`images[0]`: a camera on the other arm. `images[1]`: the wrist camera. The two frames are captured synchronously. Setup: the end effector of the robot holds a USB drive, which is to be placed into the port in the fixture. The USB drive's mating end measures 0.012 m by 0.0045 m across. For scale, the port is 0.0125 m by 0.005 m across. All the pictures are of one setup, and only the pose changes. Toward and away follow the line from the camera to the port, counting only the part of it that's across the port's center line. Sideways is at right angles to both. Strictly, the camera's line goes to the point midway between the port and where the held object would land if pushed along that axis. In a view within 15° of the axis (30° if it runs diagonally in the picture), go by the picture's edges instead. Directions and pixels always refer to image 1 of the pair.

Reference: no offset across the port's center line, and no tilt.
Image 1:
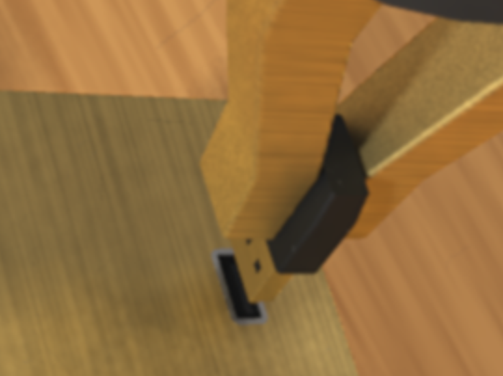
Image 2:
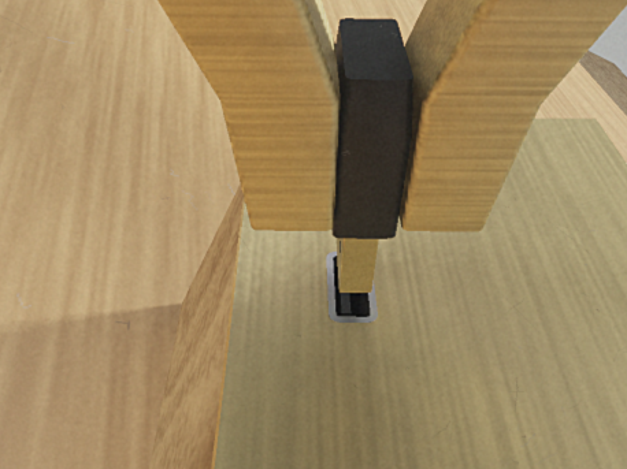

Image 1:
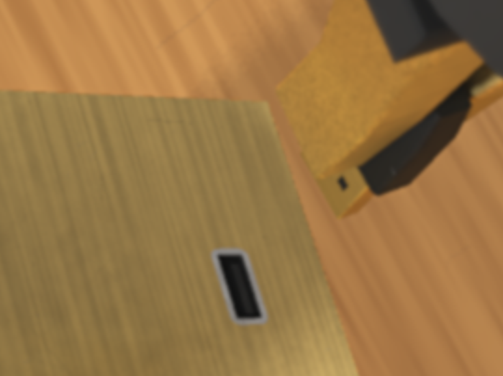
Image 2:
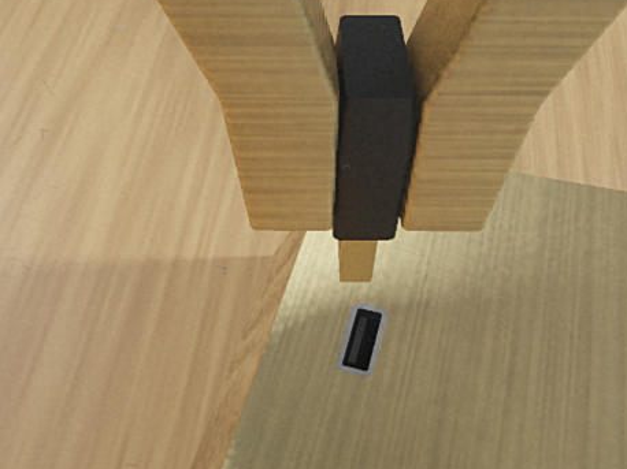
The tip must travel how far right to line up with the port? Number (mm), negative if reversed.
-2
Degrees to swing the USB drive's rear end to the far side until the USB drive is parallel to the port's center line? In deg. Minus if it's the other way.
+5
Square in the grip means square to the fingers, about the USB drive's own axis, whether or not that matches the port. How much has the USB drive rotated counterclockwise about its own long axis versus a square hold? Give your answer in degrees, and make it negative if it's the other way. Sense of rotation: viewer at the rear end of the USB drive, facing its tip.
0
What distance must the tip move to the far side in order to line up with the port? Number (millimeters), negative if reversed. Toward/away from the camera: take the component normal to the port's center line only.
-2
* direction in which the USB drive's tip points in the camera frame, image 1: [-0.42, 0.28, 0.86]

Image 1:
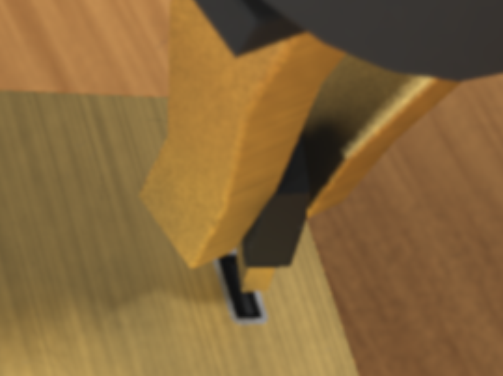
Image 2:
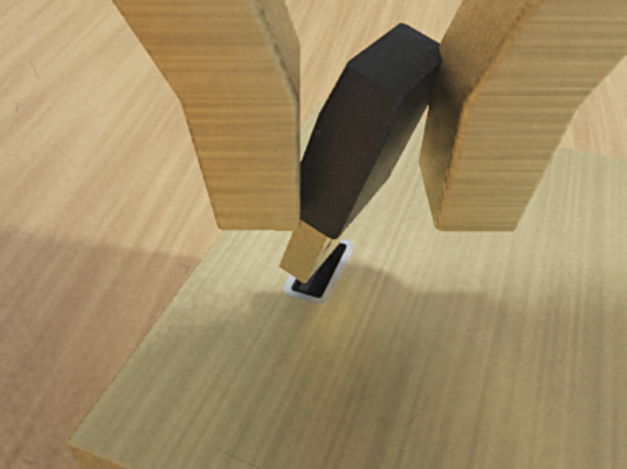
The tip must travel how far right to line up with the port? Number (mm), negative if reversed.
+1
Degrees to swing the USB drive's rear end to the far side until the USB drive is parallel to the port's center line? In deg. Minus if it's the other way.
+13
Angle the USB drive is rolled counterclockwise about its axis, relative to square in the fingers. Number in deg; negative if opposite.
-31
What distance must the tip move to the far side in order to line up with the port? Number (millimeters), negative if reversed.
-2
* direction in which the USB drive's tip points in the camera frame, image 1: [-0.17, 0.31, 0.94]

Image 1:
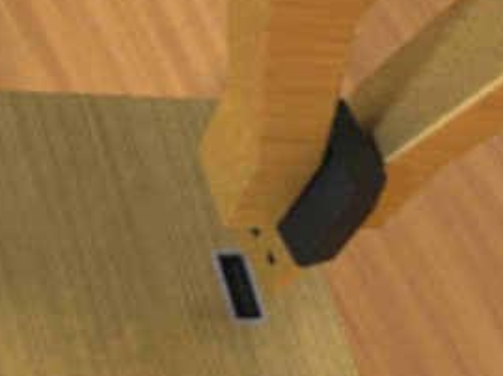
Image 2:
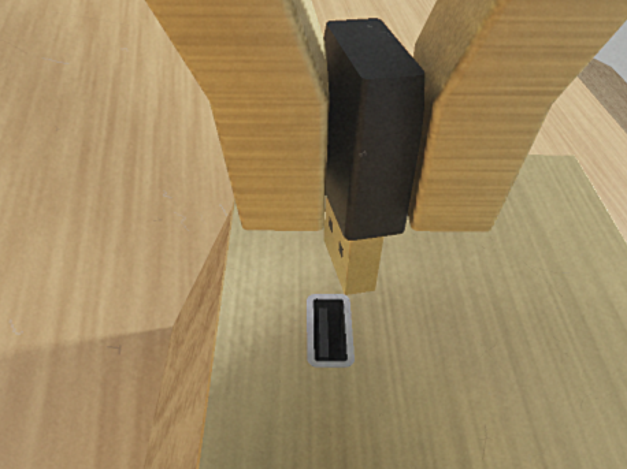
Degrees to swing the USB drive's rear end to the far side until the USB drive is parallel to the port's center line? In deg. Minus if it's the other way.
+1
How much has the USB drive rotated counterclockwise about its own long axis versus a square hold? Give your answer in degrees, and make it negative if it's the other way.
+13
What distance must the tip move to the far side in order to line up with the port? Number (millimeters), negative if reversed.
+3
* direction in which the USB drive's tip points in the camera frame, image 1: [-0.42, 0.37, 0.83]

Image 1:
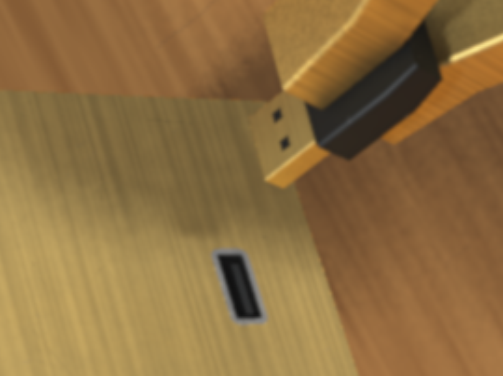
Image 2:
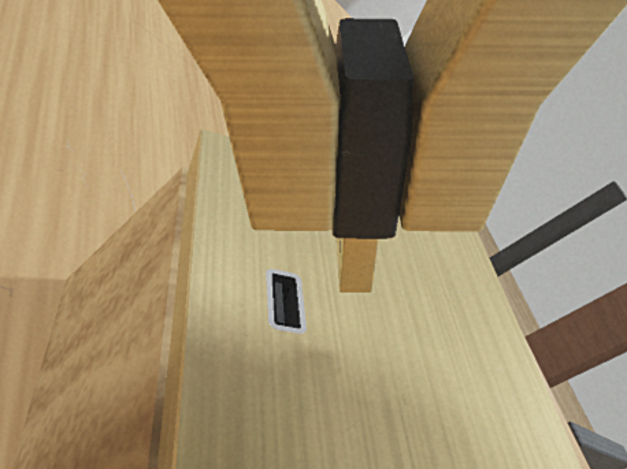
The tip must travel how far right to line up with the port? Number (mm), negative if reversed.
+9
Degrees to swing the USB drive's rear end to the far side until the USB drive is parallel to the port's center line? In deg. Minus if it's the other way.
-15
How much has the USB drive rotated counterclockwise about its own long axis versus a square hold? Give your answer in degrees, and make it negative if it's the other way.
0
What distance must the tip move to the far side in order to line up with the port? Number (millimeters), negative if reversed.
-6
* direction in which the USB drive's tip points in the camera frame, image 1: [-0.71, 0.39, 0.59]

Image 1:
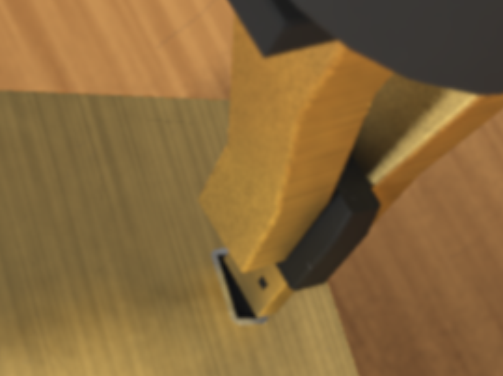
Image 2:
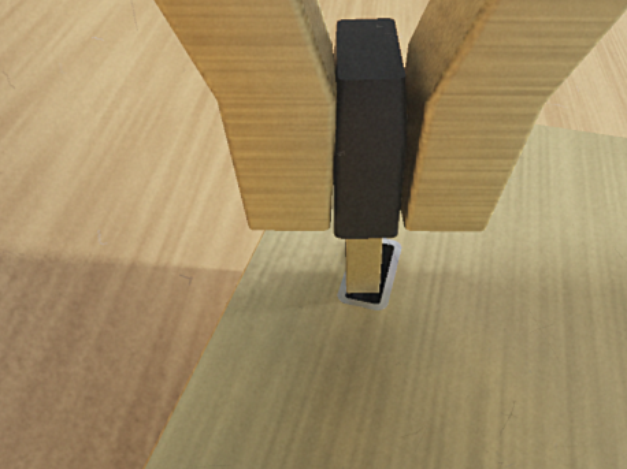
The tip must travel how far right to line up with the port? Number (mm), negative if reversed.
-1
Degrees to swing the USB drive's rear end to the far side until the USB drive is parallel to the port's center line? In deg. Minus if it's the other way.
-3
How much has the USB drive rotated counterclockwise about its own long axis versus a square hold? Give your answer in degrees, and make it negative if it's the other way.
-2
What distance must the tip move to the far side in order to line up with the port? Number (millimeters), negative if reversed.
-1
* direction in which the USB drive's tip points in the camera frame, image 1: [-0.47, 0.39, 0.79]
